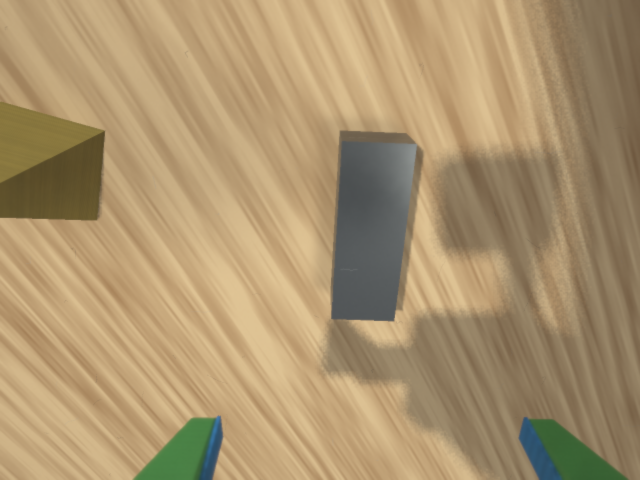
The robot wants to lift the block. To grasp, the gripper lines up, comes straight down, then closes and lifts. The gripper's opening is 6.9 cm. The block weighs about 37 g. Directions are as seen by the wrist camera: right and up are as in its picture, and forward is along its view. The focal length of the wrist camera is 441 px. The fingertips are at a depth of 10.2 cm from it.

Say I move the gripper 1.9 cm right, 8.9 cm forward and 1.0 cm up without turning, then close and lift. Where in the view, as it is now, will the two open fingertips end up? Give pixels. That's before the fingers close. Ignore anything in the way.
[312, 316] and [471, 316]

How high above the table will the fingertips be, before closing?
1.4 cm

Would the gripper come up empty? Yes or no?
Yes
